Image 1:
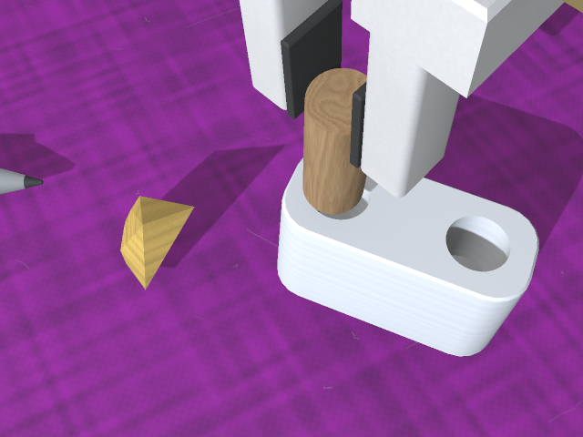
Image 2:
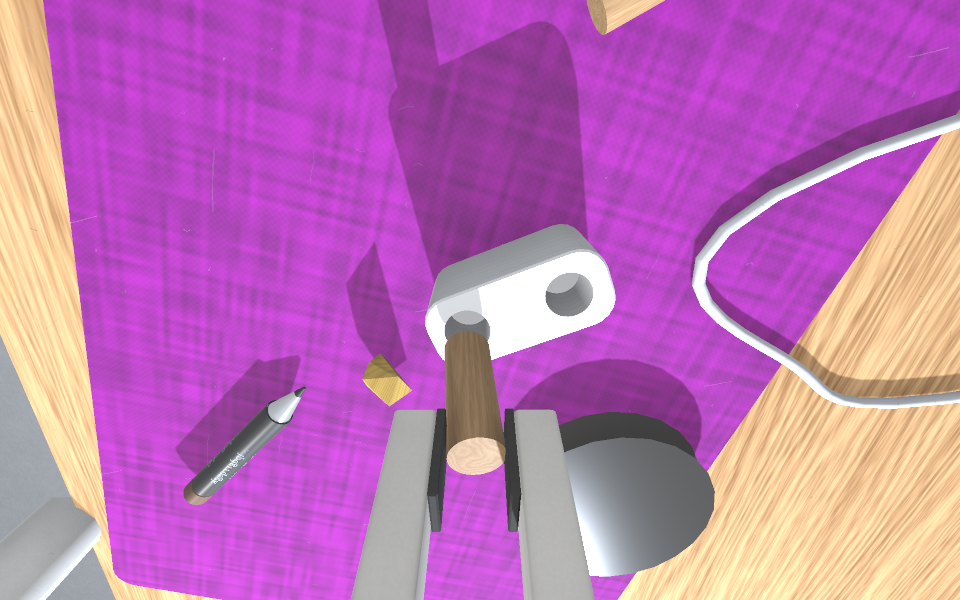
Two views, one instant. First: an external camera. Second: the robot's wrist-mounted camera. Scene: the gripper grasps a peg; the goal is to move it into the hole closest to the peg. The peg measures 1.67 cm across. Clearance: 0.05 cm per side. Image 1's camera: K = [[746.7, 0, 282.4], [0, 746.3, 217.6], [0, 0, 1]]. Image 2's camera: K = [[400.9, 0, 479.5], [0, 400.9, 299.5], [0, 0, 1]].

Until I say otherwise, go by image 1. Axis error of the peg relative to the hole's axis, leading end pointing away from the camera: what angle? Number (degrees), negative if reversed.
11

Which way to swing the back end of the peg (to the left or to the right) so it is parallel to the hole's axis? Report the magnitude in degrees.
1 deg right

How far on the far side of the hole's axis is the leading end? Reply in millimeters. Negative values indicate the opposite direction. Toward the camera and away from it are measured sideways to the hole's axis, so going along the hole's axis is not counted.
-2.9
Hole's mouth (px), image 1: (339, 193)
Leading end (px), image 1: (333, 186)
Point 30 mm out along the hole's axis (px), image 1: (352, 126)
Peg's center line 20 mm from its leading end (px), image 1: (336, 153)
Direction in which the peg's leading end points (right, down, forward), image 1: [0.02, 0.37, 0.93]
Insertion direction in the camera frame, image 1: [-0.04, 0.53, 0.85]
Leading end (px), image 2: (466, 348)
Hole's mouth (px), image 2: (467, 331)
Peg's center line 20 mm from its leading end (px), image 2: (470, 388)
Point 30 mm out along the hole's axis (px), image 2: (464, 376)
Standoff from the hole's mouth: 7.1 mm
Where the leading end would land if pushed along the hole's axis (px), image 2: (467, 339)
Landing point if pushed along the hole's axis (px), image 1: (330, 200)

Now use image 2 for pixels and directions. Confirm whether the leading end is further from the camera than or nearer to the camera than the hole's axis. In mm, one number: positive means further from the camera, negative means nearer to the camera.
3.6
